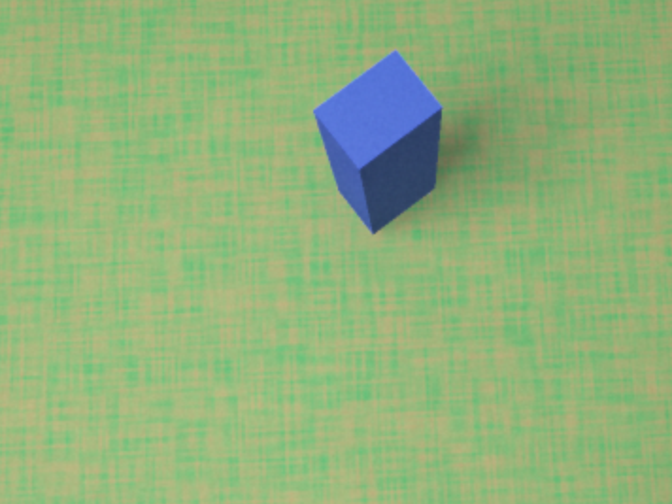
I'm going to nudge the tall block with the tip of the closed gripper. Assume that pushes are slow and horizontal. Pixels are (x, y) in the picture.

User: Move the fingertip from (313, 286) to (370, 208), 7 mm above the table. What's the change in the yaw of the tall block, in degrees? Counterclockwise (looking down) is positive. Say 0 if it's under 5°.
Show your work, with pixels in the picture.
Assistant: In the picture, it goes mostly up.
The center of mass is at (382, 155). Projected to the push's height, it's at (386, 185).
The push's line passes through the center of mass.
Pushing up, through the center of mass, slides it with almost no turn.
Answer: 0
